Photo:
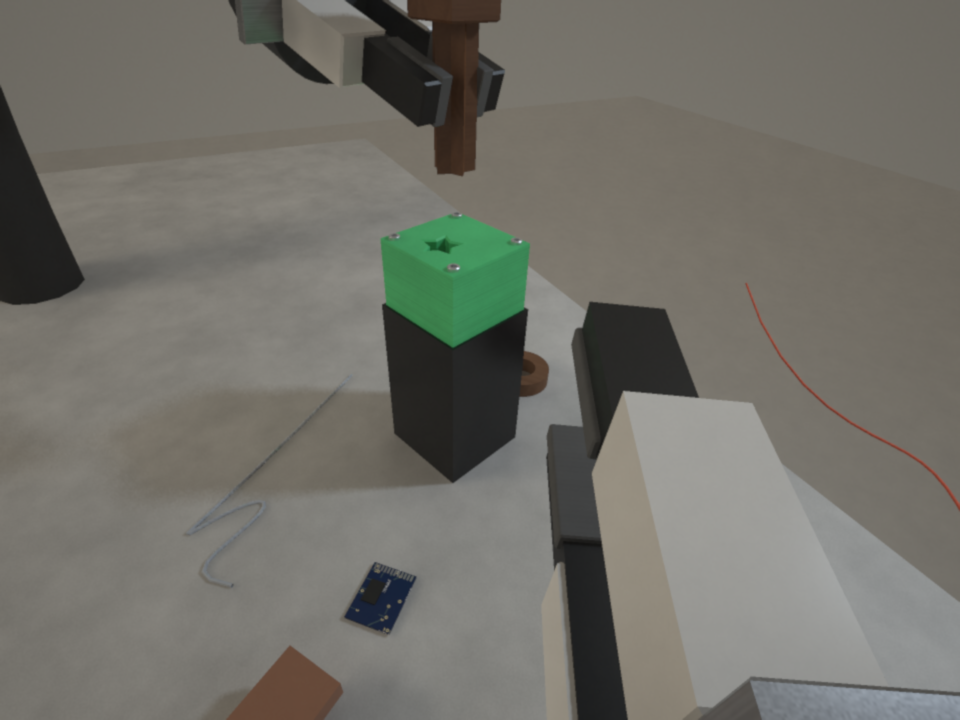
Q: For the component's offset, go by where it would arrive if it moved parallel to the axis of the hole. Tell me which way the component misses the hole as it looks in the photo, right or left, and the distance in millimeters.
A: Right, 6.8 millimeters
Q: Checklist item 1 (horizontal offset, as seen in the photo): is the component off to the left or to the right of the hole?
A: Right
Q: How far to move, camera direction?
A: 7.0 mm away from the camera.
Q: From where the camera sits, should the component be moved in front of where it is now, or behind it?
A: behind
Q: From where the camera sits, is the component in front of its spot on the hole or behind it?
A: in front
